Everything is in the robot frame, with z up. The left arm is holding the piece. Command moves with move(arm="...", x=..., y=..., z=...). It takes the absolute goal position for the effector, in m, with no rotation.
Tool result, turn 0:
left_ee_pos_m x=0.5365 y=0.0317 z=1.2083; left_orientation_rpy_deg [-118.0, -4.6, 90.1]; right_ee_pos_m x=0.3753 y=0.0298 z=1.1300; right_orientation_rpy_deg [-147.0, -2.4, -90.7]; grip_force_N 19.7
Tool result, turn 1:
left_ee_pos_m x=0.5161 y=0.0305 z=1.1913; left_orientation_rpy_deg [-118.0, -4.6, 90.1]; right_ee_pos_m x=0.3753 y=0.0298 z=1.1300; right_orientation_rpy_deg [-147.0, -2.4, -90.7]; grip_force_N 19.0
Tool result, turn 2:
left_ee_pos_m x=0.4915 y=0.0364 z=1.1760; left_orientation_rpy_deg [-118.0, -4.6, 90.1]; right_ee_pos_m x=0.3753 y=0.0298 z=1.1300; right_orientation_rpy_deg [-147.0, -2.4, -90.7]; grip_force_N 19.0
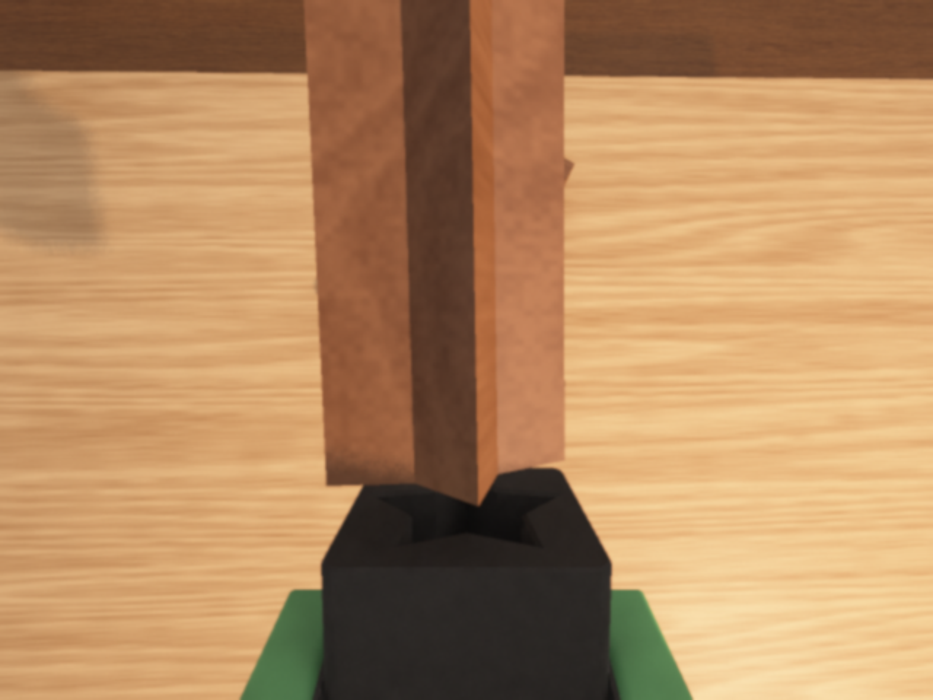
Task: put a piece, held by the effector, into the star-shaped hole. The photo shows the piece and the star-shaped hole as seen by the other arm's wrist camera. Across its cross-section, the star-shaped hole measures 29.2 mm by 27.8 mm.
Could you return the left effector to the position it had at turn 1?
move(arm="left", x=0.5161, y=0.0305, z=1.1913)
